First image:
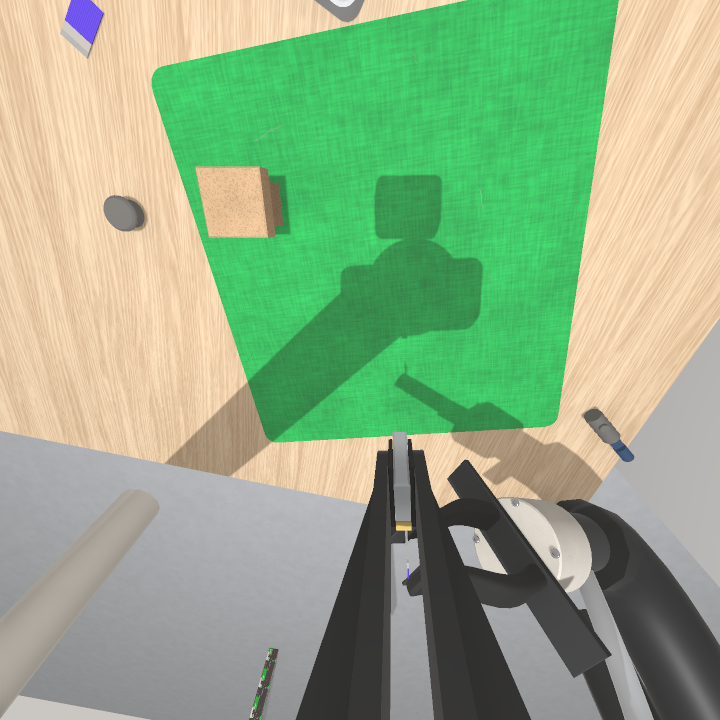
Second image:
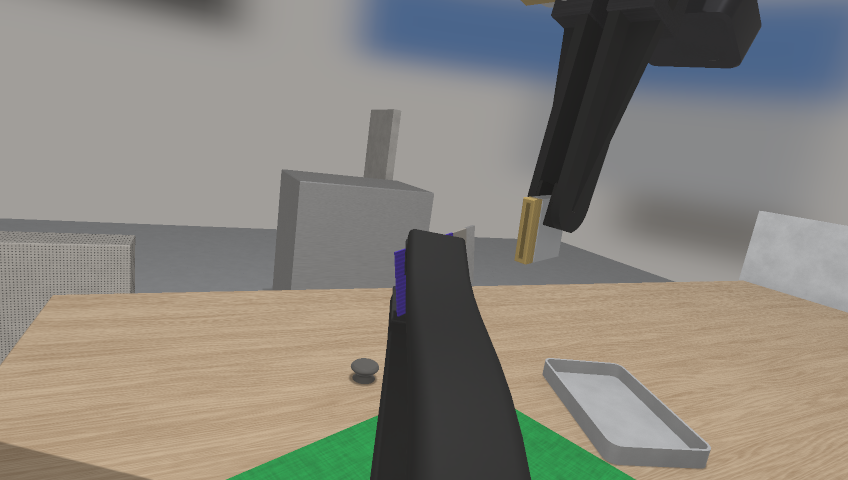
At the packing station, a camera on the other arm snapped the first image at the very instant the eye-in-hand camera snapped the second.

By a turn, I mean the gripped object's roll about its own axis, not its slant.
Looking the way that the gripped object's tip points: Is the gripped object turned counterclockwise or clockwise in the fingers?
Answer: Counterclockwise

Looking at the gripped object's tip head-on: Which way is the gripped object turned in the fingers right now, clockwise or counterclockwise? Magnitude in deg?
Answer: Clockwise, 22 deg

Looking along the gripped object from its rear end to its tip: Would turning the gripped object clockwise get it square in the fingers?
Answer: Yes

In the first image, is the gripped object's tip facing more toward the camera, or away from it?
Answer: Toward
